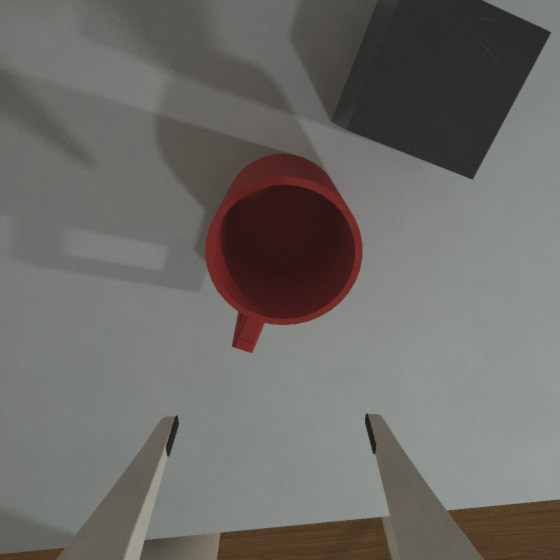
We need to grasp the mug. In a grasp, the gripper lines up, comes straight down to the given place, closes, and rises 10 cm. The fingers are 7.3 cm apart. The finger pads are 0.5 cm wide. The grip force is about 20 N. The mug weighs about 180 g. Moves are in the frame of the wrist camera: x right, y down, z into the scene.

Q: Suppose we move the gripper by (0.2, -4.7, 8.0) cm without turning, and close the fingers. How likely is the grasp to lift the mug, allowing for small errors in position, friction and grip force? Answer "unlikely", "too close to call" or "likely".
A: likely

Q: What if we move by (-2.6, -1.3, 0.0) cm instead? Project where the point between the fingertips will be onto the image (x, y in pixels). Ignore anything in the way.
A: (206, 386)

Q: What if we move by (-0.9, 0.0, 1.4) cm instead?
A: (252, 408)

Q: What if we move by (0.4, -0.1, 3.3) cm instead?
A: (281, 394)

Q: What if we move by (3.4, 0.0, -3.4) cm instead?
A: (377, 454)

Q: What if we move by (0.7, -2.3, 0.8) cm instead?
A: (288, 355)

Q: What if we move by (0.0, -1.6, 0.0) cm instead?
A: (271, 379)

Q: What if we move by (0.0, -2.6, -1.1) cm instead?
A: (271, 357)
